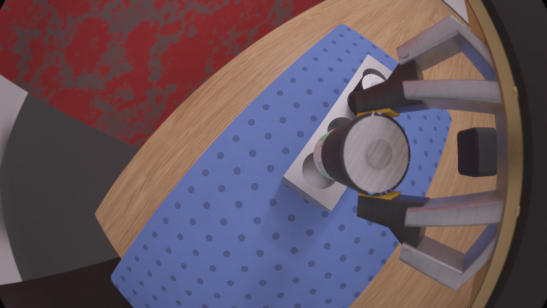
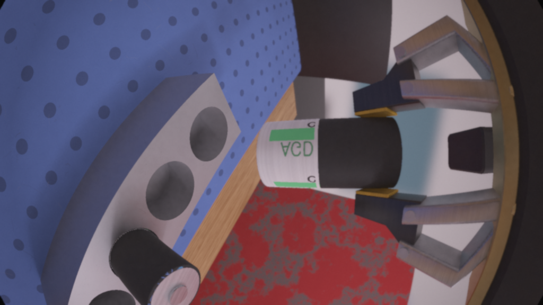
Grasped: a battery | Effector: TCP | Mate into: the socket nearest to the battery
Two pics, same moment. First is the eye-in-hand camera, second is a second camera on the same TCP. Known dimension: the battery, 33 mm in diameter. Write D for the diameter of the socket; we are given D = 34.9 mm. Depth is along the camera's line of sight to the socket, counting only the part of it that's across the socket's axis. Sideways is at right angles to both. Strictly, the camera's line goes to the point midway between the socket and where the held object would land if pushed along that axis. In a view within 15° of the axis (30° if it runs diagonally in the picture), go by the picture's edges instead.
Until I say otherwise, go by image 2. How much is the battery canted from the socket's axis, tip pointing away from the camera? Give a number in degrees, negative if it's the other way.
-2

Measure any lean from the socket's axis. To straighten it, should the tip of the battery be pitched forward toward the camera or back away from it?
The tip should be pitched back away from the camera.

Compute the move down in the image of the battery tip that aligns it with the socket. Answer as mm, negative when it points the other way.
-4.0

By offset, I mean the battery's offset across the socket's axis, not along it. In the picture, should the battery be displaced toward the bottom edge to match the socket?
No

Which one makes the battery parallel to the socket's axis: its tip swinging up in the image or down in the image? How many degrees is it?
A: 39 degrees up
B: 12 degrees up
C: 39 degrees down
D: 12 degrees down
B

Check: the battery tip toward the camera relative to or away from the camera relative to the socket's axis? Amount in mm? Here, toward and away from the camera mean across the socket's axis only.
toward, 0.3 mm

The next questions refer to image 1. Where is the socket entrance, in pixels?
[321, 169]

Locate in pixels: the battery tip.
[336, 154]

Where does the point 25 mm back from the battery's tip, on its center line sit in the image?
[348, 154]

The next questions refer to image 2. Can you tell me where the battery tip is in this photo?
[269, 154]

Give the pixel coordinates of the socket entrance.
[210, 134]

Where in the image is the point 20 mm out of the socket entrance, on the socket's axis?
[236, 139]

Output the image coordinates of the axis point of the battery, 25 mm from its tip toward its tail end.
[318, 153]

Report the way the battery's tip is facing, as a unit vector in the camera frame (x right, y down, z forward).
[-0.94, 0.02, 0.35]

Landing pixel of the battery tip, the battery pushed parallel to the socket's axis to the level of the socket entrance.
[208, 140]

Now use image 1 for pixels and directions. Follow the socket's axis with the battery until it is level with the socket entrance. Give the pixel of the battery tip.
[321, 165]

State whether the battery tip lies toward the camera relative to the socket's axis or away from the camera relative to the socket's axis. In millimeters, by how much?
away, 2.5 mm

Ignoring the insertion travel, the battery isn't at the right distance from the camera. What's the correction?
Bring it closer to the camera.
